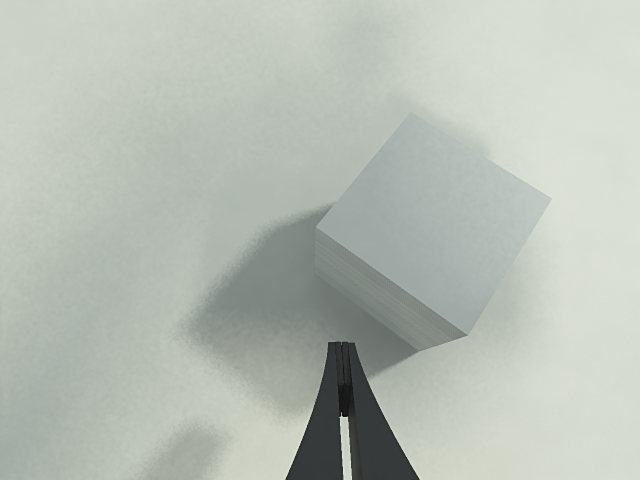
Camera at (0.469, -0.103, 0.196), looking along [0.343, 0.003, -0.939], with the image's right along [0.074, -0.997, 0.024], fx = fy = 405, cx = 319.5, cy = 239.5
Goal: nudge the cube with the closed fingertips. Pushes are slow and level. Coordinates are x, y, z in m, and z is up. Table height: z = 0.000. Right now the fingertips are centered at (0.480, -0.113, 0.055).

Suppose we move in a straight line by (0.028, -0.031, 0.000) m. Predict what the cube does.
It slides, and turns counterclockwise by about 15° (seen from above).

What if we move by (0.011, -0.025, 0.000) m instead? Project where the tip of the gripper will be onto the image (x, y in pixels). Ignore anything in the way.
(412, 330)

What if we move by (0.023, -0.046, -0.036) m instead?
(441, 316)

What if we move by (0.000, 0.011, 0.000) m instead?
(306, 354)
